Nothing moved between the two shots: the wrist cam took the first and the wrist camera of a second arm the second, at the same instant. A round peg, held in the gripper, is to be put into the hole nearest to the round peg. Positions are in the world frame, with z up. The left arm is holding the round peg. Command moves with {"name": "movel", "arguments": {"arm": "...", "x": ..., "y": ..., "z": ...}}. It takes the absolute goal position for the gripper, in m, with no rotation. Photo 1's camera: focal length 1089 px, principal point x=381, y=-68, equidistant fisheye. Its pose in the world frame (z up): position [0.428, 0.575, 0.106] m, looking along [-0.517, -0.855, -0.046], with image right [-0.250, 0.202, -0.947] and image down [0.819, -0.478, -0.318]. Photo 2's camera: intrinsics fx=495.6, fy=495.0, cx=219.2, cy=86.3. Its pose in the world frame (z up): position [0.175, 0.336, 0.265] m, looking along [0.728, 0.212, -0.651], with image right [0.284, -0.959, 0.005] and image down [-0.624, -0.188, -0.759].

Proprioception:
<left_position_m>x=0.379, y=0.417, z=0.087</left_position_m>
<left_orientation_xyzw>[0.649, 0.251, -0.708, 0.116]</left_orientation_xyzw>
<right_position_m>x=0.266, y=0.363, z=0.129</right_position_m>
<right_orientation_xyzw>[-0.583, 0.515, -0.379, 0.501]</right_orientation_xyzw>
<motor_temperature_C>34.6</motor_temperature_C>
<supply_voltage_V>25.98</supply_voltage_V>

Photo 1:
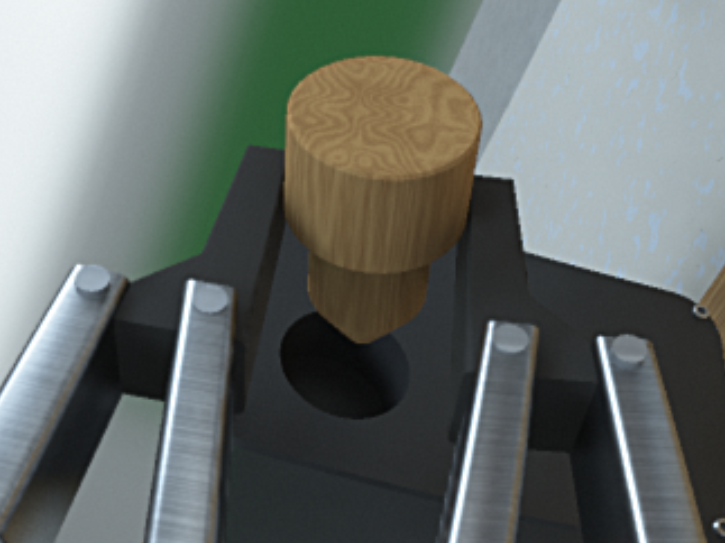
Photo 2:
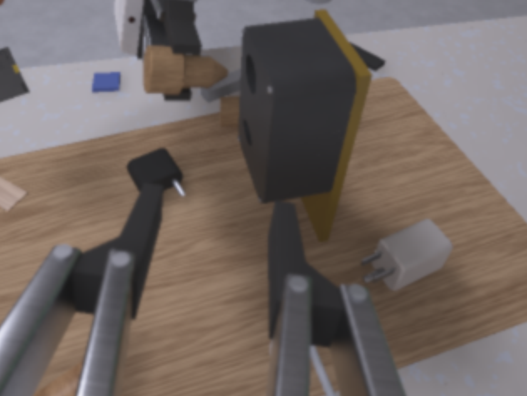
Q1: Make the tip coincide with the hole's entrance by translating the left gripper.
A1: {"name": "movel", "arguments": {"arm": "left", "x": 0.383, "y": 0.403, "z": 0.086}}
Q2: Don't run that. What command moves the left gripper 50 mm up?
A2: {"name": "movel", "arguments": {"arm": "left", "x": 0.379, "y": 0.417, "z": 0.137}}
